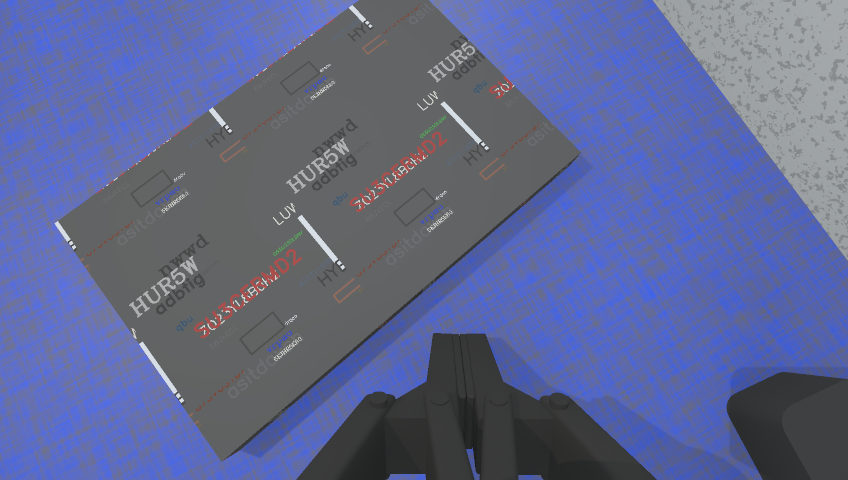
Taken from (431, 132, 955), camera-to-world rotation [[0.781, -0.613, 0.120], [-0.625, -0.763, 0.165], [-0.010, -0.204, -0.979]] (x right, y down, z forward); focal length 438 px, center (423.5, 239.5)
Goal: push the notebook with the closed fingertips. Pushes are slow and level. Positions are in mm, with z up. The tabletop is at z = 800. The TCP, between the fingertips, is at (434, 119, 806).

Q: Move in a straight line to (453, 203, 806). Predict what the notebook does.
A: It slides, and turns counterclockwise by about 25° (seen from above).

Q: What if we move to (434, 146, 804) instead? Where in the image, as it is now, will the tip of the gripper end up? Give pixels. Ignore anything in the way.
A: (409, 294)
